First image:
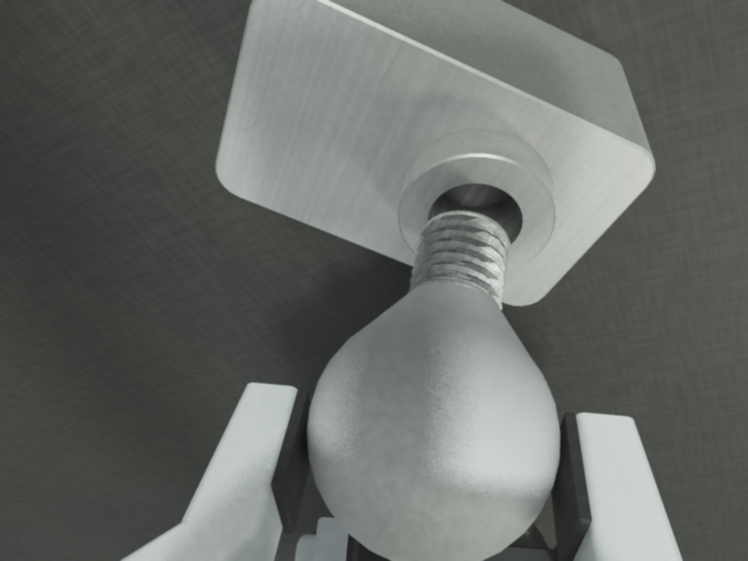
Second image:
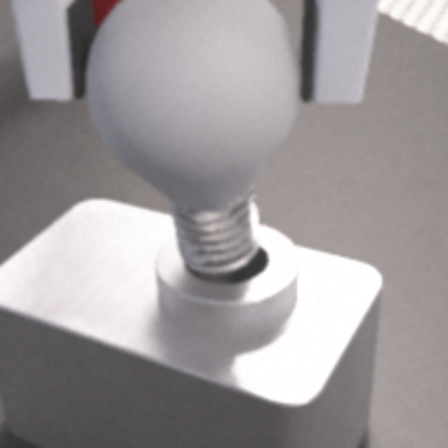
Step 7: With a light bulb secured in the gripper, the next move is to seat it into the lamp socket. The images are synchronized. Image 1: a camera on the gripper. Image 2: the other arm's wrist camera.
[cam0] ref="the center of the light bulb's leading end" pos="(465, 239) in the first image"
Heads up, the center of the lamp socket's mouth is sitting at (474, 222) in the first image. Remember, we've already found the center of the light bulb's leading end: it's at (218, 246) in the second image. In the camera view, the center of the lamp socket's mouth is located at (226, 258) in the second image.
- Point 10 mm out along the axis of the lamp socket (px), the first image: (472, 256)
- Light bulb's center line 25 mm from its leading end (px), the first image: (444, 352)
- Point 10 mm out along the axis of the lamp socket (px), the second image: (225, 217)
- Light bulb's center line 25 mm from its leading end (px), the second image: (203, 147)
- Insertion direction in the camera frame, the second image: [0.07, 0.86, 0.51]
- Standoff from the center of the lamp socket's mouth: 3.8 mm
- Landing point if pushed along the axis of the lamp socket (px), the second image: (218, 261)
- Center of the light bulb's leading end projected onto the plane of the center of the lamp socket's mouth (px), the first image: (466, 226)

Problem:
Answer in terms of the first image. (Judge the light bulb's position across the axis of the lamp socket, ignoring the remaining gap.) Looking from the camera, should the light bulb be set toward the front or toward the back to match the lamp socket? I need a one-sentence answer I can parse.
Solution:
It should be set toward the front.

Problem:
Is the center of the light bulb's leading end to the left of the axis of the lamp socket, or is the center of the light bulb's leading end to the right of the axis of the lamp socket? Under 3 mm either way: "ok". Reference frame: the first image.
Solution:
ok

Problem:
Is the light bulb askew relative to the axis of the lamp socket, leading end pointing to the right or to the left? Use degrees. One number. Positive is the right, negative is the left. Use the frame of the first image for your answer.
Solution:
5

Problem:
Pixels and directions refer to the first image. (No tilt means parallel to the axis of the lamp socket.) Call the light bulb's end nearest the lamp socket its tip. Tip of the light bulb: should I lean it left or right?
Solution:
Left.

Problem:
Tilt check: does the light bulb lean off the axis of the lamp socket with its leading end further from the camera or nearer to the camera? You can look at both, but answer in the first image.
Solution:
Nearer

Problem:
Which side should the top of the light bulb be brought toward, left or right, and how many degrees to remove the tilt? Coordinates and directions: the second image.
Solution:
Right, 5°

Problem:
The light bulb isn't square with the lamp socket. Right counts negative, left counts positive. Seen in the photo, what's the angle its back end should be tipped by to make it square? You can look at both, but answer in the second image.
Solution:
-5°

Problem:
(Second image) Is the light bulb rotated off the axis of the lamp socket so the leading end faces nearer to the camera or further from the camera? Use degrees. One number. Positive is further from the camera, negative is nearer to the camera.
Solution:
9
